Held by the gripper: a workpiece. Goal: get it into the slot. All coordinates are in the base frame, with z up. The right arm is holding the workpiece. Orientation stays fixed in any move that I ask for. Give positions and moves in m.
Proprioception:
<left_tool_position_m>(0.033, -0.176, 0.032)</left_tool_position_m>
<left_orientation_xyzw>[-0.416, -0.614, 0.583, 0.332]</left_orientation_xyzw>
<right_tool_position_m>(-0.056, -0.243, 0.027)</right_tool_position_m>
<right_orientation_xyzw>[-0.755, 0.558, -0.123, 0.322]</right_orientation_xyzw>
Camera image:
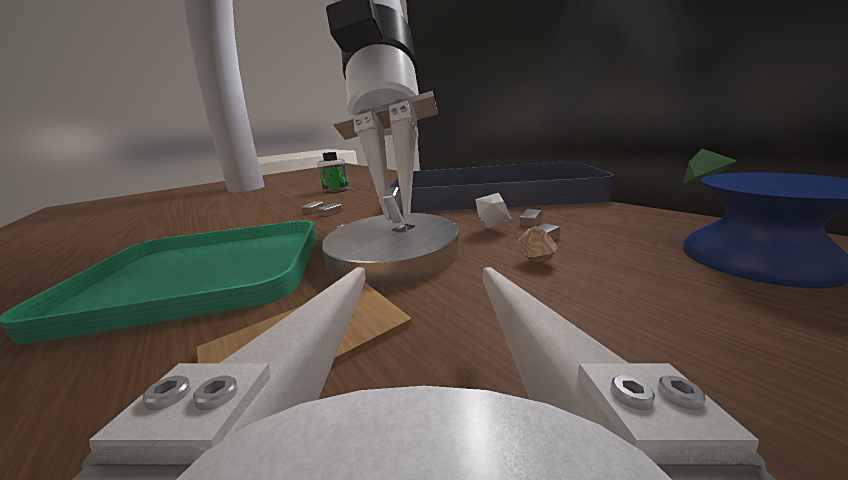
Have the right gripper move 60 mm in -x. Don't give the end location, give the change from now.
(-0.060, 0.000, 0.000)
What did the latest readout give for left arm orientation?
[-0.416, -0.614, 0.583, 0.332]
